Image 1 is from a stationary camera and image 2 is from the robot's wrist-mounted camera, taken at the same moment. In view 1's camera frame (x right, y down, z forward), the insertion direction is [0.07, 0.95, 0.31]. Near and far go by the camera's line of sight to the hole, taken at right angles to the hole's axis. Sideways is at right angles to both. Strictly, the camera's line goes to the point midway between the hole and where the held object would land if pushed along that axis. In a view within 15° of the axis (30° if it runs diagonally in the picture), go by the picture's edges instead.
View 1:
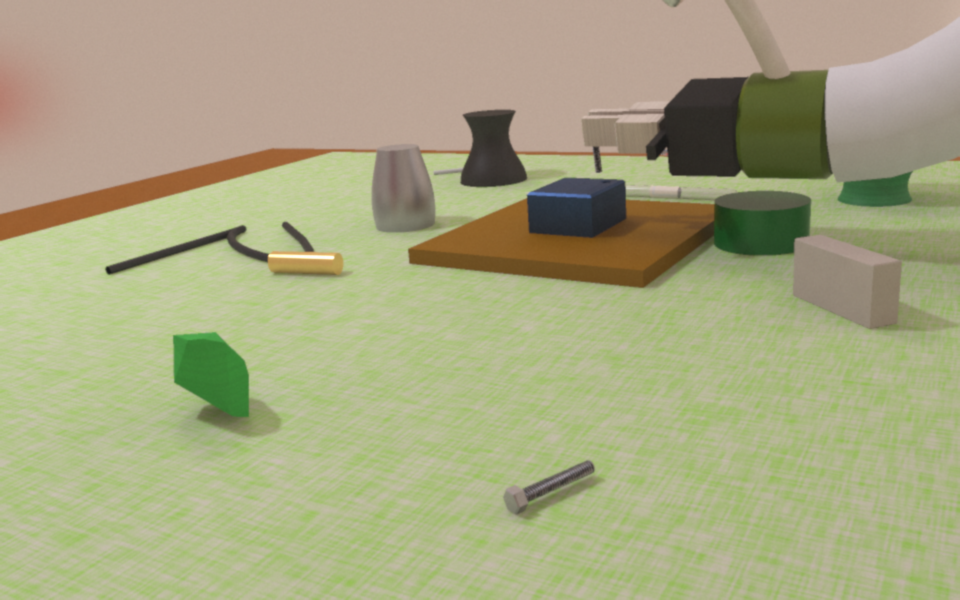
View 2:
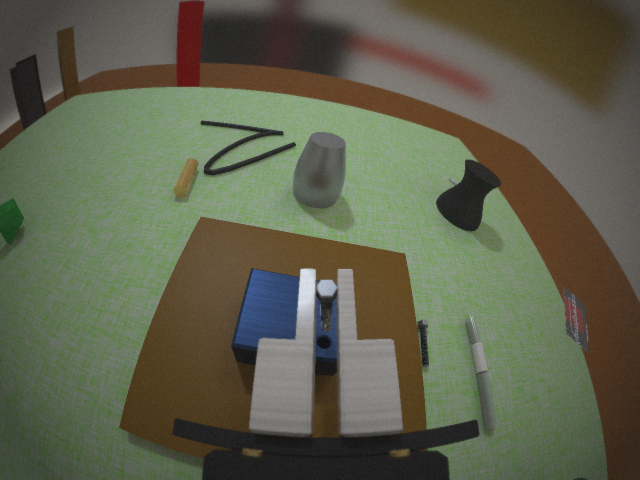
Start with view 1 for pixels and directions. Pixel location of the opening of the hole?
(605, 181)
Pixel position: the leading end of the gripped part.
(598, 171)
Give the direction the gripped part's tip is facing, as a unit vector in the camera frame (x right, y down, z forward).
[0.17, 0.87, 0.46]
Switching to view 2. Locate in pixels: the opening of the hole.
(324, 341)
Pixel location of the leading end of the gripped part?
(326, 327)
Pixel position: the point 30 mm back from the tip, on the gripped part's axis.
(326, 294)
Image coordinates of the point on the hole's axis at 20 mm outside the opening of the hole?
(333, 325)
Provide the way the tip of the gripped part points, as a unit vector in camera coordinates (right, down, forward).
[-0.01, 0.68, 0.73]
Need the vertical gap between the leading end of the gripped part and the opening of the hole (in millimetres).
6.7 mm
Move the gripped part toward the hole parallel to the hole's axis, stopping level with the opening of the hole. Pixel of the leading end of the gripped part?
(323, 332)
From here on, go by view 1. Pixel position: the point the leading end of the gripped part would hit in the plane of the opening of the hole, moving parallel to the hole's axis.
(599, 181)
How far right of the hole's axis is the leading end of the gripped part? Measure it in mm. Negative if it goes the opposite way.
-4.5
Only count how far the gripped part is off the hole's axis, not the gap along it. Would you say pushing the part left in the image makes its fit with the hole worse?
Yes
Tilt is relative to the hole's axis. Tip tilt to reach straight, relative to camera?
10° toward the camera.
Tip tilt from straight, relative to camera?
10° away from the camera.
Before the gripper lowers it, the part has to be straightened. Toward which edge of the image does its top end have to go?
Right
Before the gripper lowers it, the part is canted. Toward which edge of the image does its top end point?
Left
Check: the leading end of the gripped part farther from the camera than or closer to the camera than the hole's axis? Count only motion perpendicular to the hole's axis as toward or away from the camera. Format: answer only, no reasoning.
Farther
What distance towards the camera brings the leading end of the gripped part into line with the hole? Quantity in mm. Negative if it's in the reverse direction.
1.6
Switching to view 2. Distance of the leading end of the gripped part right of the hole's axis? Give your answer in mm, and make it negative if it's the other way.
-2.3
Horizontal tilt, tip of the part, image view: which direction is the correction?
Left
